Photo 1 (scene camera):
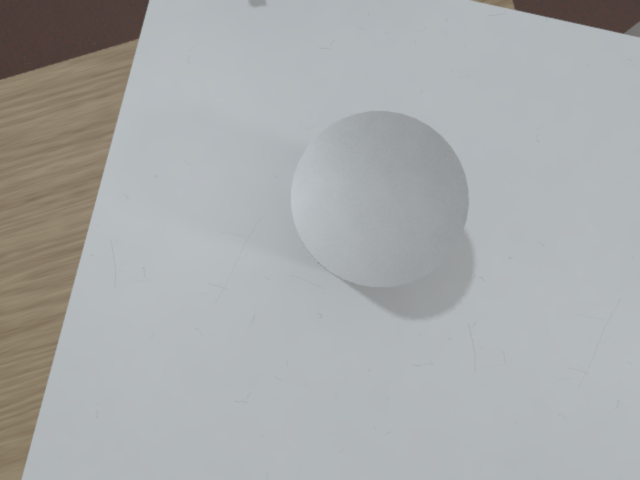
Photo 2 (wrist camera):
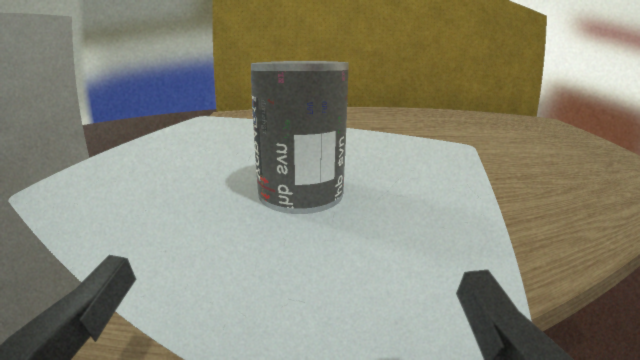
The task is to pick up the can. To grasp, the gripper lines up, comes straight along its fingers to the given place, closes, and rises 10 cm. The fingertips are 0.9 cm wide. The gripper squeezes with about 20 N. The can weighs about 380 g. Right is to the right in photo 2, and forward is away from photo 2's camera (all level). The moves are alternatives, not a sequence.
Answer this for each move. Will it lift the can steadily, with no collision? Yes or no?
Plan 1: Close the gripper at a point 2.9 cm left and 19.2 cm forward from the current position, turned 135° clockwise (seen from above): No
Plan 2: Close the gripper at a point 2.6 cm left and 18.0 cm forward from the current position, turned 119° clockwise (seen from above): No
